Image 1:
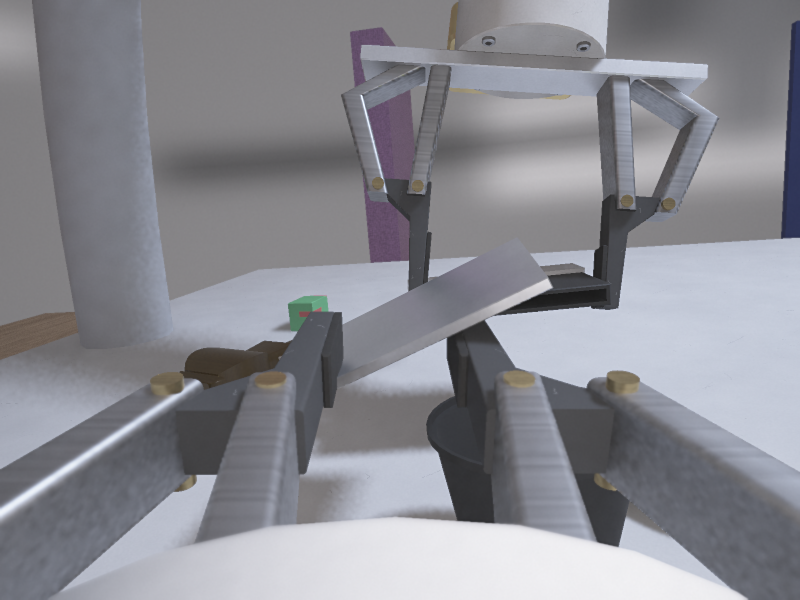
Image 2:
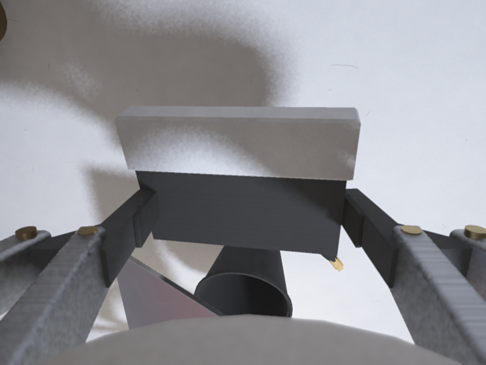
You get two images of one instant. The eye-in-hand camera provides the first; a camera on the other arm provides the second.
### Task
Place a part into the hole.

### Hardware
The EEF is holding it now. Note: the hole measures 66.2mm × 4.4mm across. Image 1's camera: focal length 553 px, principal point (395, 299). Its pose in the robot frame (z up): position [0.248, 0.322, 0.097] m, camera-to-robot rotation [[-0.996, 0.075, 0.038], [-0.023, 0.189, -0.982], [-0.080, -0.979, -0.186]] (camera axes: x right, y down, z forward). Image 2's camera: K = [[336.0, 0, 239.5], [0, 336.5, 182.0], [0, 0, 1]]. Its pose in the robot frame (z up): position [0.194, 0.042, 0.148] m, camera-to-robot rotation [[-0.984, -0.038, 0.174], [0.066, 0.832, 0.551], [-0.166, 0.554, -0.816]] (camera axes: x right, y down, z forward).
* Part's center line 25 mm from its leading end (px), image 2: (171, 318)
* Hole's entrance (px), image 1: (511, 304)
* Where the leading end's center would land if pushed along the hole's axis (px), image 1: (426, 279)
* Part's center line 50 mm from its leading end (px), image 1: (410, 322)
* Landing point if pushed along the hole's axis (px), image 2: (160, 255)
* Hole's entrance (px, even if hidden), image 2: (242, 240)
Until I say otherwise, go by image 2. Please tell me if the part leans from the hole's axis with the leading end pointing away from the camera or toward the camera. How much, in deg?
Toward, 4 degrees
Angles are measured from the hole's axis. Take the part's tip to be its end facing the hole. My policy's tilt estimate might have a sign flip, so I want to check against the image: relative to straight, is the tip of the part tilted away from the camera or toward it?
The tip is tilted toward the camera.
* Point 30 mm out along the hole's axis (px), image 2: (246, 293)
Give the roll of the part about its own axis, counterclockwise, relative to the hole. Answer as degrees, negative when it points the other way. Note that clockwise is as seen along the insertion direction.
+22
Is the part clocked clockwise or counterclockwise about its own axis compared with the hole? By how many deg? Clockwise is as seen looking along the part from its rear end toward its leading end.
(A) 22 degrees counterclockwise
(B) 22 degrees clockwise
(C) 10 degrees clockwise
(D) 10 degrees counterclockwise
A
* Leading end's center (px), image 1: (428, 285)
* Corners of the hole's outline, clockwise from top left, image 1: (416, 307), (606, 288), (606, 300), (417, 319)
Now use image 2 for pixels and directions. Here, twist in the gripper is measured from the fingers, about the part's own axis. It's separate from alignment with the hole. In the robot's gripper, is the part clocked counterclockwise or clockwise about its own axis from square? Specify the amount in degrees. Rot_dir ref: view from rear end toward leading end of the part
Counterclockwise, 28 degrees
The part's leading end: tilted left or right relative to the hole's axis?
Right
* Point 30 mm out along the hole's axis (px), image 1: (529, 322)
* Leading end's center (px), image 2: (167, 280)
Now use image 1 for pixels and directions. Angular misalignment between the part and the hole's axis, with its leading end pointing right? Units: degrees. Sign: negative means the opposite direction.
+7
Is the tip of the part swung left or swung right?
It's swung right.
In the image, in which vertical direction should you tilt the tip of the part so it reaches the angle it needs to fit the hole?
Down
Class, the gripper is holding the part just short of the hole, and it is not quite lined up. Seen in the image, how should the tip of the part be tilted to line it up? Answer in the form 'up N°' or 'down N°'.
down 2°
